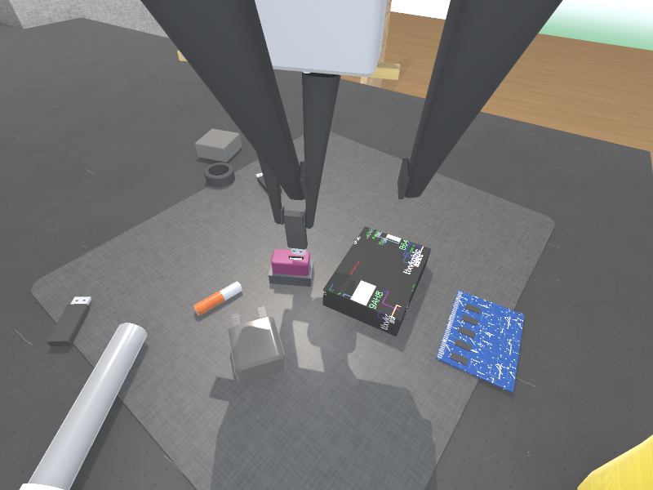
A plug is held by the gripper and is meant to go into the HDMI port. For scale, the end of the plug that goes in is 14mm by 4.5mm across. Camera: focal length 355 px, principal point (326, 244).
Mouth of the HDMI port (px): (296, 258)
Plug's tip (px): (298, 253)
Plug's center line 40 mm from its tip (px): (294, 219)
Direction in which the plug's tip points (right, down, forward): [0.03, 0.72, 0.69]
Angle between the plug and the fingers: 4°
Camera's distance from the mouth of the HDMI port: 33.3 cm
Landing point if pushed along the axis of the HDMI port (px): (298, 259)
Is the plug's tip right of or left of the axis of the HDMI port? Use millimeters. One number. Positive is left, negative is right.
-2.6
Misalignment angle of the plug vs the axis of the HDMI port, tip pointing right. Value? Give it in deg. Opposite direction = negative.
3
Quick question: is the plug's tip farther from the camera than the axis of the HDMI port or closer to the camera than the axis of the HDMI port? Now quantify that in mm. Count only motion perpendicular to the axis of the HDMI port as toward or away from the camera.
Closer, 1.9 mm
